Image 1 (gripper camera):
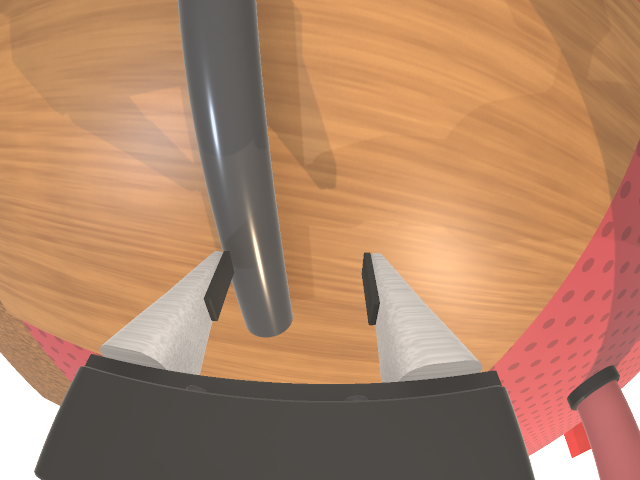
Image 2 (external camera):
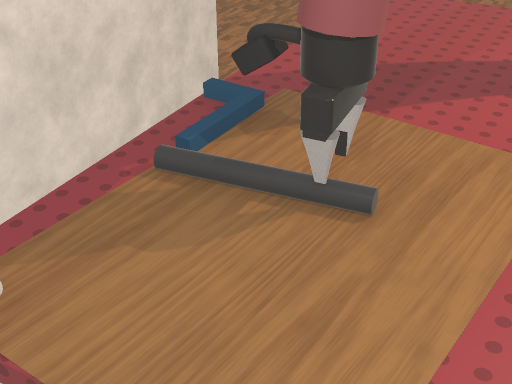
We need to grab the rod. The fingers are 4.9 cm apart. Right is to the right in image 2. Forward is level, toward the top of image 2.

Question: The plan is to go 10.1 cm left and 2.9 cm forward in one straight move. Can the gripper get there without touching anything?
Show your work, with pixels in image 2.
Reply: Path of the gripper's tip: [331, 167] to [224, 152]
Height above the table: 2.7 cm to 2.7 cm
Nothing is in the way.
Answer: Yes
